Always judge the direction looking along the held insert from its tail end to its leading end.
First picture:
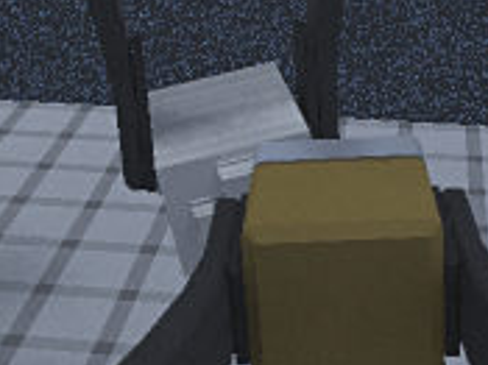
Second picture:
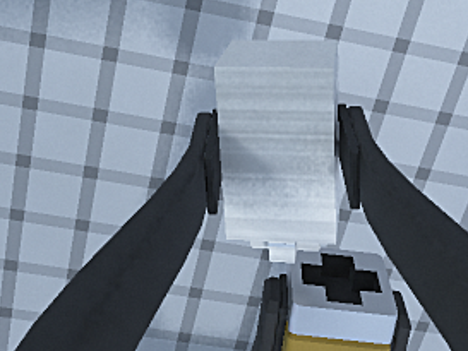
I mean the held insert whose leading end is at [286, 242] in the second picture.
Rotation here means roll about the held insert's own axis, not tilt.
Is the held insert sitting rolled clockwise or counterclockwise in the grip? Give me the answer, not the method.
clockwise
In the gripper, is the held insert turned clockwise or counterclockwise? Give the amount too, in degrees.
8° clockwise
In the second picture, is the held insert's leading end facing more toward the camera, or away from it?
away
